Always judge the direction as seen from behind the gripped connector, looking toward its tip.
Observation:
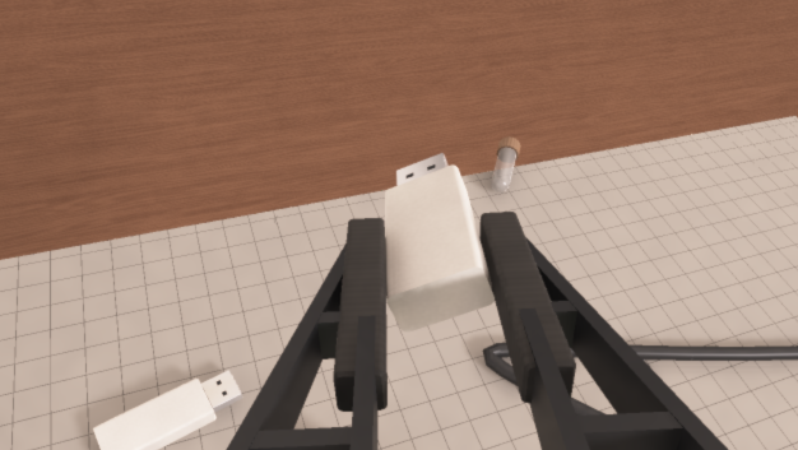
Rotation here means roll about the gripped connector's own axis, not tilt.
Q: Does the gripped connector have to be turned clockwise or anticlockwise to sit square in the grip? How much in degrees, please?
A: clockwise, 20 deg
